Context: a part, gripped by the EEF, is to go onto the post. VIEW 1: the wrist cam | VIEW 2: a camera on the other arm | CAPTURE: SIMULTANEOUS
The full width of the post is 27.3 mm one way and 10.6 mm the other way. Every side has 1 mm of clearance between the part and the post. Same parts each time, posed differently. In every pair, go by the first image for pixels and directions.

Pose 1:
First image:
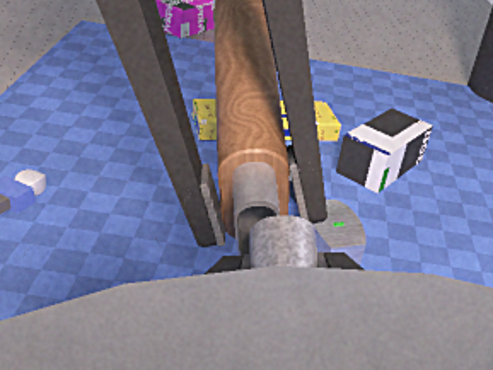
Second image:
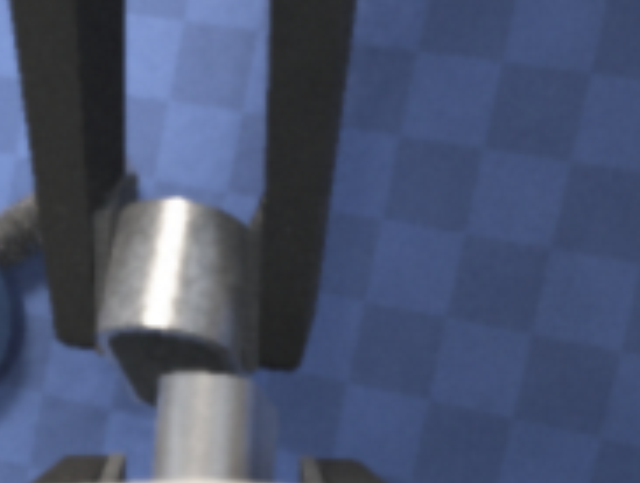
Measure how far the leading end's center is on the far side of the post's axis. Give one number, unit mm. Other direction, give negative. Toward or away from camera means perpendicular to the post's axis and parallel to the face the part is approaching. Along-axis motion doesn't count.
+2.4

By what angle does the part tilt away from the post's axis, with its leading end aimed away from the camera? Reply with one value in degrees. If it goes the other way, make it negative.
-7.7

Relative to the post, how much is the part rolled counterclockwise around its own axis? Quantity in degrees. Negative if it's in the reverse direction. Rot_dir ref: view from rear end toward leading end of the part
+2.3
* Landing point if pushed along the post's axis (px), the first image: (282, 243)

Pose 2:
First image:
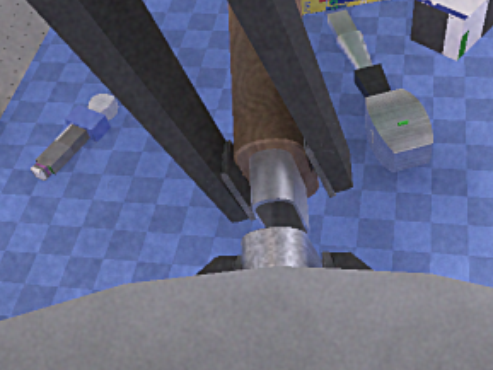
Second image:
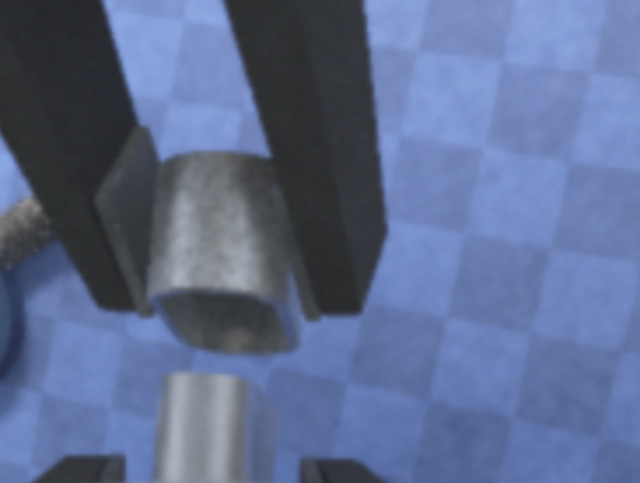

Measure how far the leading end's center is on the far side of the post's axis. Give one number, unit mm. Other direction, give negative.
-0.5

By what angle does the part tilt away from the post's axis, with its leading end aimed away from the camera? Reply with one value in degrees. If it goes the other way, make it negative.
0.0

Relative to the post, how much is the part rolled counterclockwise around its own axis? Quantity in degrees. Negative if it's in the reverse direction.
+1.8
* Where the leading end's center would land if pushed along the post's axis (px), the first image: (281, 221)

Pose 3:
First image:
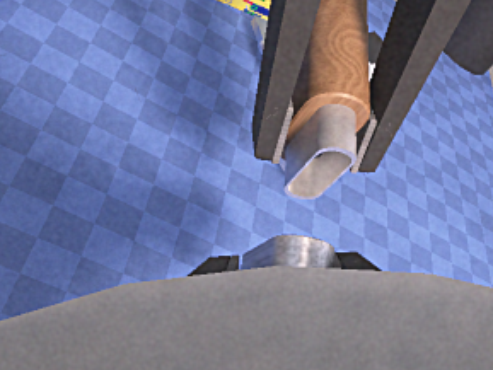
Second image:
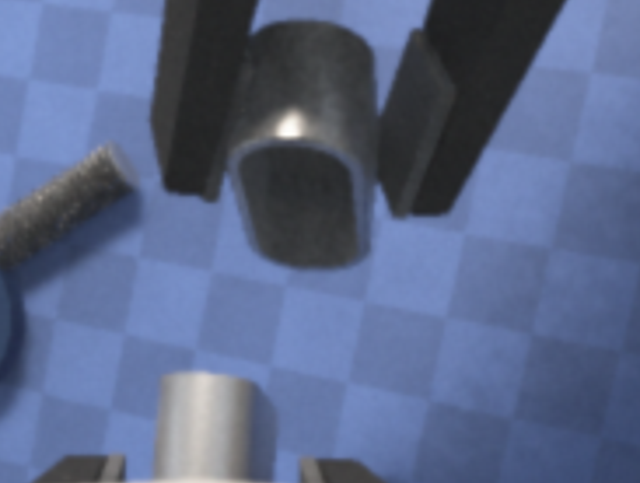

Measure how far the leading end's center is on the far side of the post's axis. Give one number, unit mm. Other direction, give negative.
-1.2

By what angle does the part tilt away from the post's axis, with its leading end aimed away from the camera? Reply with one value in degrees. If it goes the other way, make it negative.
-8.4

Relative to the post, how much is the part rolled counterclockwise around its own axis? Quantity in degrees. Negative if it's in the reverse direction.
-0.2
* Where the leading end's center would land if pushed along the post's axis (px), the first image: (289, 172)

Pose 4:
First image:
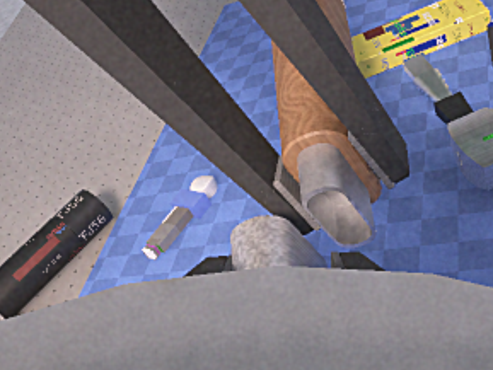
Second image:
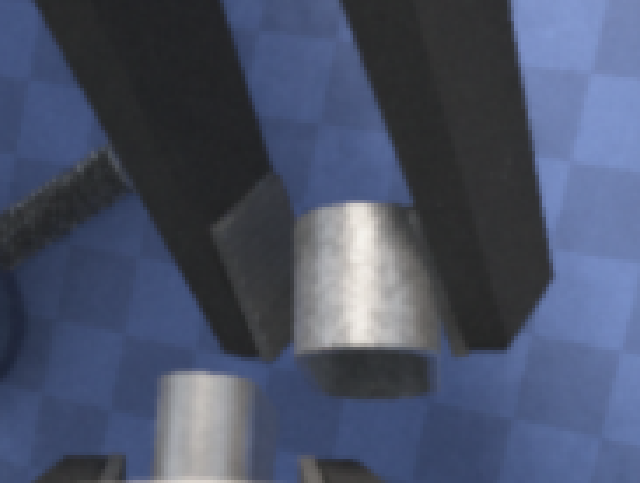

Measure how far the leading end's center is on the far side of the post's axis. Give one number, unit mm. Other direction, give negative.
+6.3

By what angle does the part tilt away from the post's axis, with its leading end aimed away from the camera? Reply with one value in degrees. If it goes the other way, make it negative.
+1.9

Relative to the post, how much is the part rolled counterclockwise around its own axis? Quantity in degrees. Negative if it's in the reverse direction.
-0.5
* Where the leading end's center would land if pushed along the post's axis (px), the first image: (279, 241)
